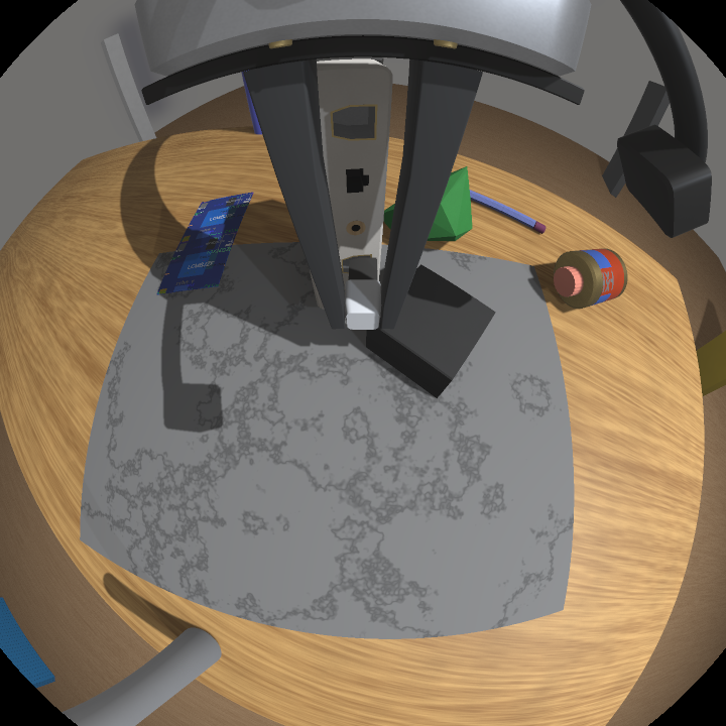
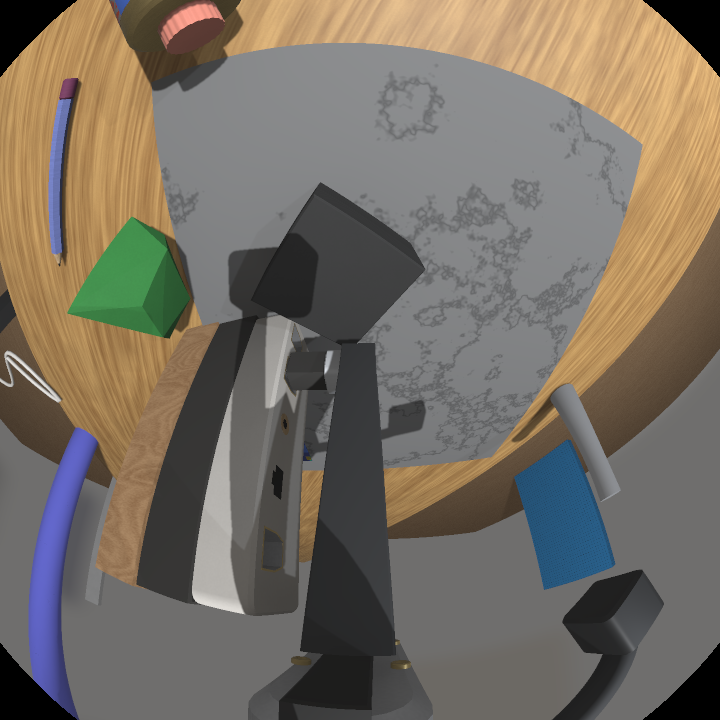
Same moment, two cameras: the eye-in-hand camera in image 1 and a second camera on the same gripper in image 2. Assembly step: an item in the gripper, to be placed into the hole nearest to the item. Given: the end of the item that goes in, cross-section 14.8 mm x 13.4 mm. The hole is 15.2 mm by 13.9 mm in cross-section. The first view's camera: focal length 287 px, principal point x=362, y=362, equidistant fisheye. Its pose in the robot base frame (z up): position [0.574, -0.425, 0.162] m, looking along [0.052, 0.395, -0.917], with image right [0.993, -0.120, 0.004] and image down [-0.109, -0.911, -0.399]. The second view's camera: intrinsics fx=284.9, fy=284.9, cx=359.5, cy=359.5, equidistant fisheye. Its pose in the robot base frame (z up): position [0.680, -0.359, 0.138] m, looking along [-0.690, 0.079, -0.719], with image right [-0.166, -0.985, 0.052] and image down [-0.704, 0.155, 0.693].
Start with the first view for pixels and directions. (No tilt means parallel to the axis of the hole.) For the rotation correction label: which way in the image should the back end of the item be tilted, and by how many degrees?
Right, 6°

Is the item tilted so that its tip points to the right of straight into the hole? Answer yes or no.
yes

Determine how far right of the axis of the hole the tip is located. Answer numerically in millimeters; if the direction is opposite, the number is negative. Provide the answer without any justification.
3.4

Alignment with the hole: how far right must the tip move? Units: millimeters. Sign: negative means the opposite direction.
-3.4

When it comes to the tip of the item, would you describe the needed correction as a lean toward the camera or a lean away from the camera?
Toward

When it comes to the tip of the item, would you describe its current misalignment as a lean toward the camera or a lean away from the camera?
Away
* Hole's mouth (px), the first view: x=356, y=265
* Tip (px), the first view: x=363, y=266
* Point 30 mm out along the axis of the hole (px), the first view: x=363, y=308
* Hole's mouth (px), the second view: x=291, y=377
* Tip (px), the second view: x=291, y=373
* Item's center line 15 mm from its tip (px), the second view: x=322, y=372
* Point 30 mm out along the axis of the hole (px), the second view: x=351, y=368
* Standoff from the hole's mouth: 1.3 mm
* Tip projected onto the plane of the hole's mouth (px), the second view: x=289, y=373
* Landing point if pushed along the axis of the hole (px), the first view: x=362, y=264

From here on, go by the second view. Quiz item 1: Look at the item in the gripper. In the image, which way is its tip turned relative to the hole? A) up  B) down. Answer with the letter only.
A

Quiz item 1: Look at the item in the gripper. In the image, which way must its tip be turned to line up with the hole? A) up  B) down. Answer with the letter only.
B
